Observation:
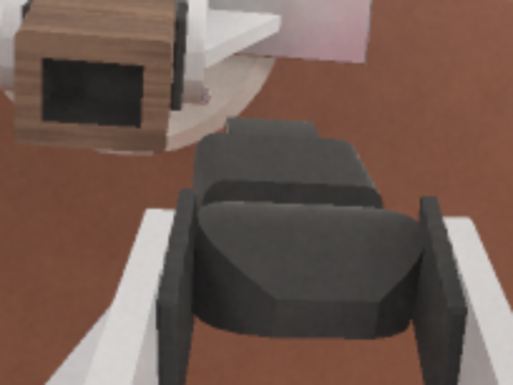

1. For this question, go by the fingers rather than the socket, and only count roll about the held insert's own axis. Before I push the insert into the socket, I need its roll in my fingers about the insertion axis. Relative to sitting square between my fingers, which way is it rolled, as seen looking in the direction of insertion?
Clockwise
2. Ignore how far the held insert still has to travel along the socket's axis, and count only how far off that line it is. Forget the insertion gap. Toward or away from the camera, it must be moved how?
Toward the camera
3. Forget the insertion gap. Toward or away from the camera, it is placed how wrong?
Too far away from the camera
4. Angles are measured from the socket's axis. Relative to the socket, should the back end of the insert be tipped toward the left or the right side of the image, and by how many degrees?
Toward the left side, 4 degrees
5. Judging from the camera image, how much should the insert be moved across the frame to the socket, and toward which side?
24.9 mm toward the left
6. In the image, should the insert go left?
Yes
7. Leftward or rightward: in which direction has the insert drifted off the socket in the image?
Rightward
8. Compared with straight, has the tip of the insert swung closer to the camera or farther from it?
farther
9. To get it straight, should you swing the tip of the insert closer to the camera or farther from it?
closer
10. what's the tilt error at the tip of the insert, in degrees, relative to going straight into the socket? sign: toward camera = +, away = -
-2°
